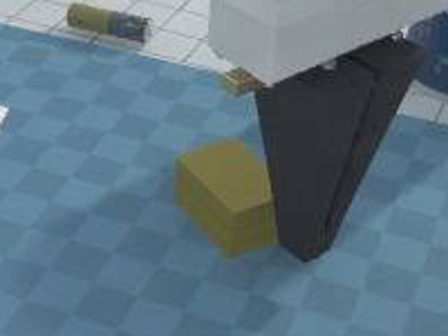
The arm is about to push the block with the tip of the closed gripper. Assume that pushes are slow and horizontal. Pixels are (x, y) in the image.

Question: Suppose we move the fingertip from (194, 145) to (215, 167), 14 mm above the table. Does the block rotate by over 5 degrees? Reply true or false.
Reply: false
